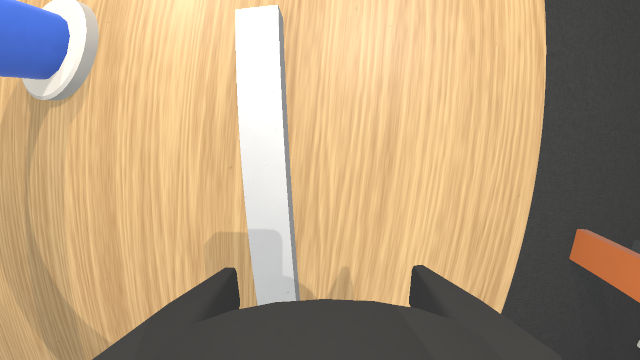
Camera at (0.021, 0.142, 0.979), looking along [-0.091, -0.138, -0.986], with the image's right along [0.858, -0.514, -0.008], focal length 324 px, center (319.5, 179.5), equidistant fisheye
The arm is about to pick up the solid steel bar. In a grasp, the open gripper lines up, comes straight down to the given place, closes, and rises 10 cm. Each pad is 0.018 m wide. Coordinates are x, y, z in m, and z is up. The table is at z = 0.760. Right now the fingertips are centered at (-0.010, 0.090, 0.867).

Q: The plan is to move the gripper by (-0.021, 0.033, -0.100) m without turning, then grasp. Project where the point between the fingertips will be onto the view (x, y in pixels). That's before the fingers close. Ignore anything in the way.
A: (272, 192)

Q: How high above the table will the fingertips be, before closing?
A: 0.007 m

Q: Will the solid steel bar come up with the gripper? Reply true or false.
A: true

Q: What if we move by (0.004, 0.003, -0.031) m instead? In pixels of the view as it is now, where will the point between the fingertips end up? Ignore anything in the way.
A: (328, 249)

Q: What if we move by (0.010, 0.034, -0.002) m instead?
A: (300, 201)
